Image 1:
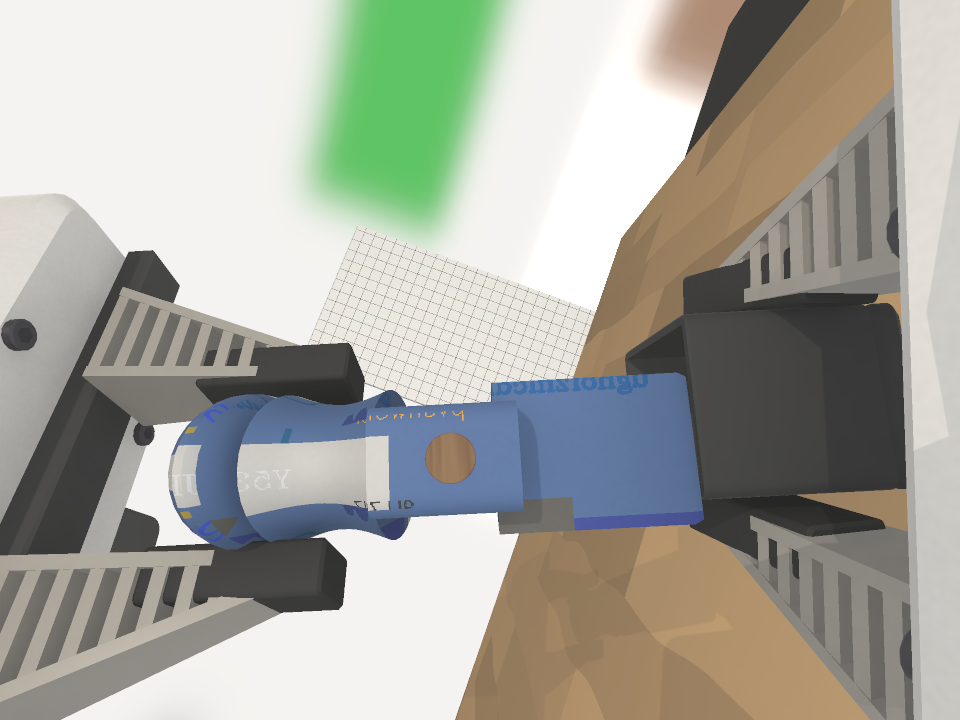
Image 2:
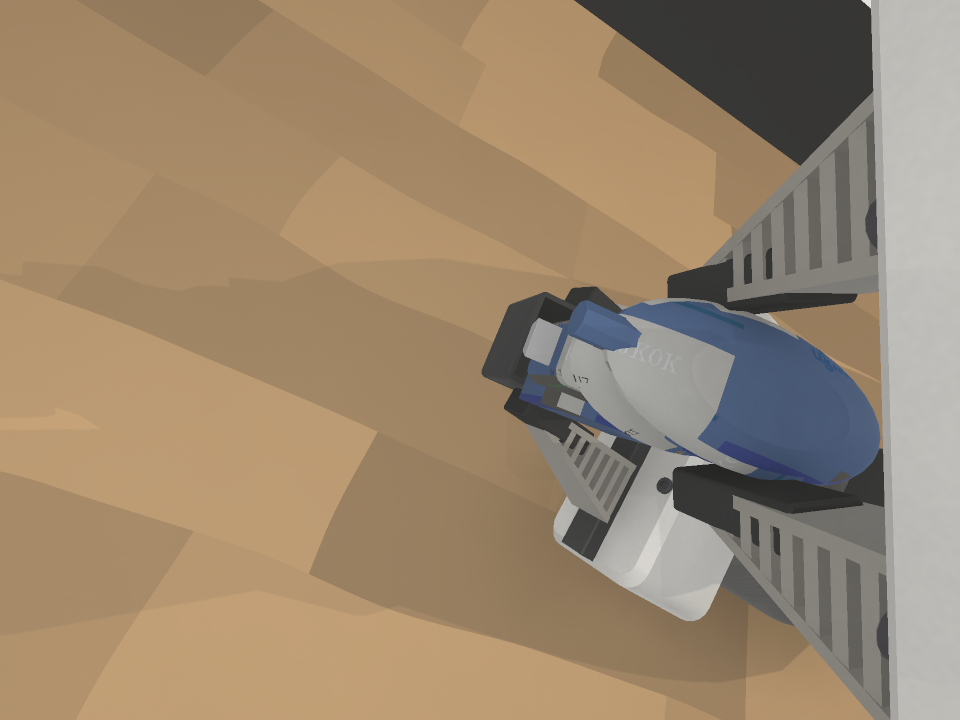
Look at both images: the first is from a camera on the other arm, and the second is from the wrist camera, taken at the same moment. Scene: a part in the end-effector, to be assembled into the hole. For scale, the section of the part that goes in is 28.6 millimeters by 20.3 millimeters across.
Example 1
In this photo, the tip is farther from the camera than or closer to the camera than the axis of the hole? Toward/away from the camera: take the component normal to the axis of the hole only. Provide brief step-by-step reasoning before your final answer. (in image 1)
Image 1: tip at [663, 448], hole at [656, 411]
Image 2: tip at [576, 381], hole at [578, 358]
Let g be the gap along the axis, d the offset away from image 1's camera, and s the offset downward in image 1
s ≈ 6.1 mm
In image 1 it looks -0.5 mm out along the axis: 0.95 g + 0.3 d - 0.01 s = -0.5
In image 2 it looks -0.8 mm out along the axis: 0.42 g - 0.82 d - 0.39 s = -0.8
Solving: g = 0.1 mm, d = -1.9 mm
So: closer

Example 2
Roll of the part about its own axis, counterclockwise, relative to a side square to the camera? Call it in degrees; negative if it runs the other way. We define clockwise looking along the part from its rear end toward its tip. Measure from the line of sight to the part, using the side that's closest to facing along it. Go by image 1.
1

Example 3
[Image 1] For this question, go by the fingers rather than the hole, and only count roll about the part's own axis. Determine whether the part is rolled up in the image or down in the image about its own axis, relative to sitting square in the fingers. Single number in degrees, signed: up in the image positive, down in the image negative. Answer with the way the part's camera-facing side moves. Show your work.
Across its tip, its midline runs from [656, 389] to [670, 510]
Square in the fingers, that would run from [649, 397] to [678, 507]
So it's rolled about 23° down in the image
So: -23

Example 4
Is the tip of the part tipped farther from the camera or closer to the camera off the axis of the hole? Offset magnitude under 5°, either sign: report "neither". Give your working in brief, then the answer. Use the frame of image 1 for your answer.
If it were straight, the part would be seen about 72° from end-on
It's seen about 72° from end-on
Its rear end leans 72 - 72 = 0°
So: neither

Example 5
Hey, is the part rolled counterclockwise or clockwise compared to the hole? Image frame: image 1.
counterclockwise
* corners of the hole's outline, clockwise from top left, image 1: [626, 359], [681, 324], [700, 488], [638, 475]
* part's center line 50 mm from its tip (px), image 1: [355, 465]
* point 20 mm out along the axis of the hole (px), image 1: [537, 418]
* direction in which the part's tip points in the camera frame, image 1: [1.00, -0.06, -0.01]
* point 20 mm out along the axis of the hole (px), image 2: [614, 357]
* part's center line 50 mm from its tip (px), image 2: [692, 390]
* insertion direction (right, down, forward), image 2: [-0.24, 0.01, 0.97]
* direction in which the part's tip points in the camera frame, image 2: [-0.24, 0.01, 0.97]
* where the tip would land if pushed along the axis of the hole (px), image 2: [576, 381]
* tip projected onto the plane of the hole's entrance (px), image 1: [664, 448]
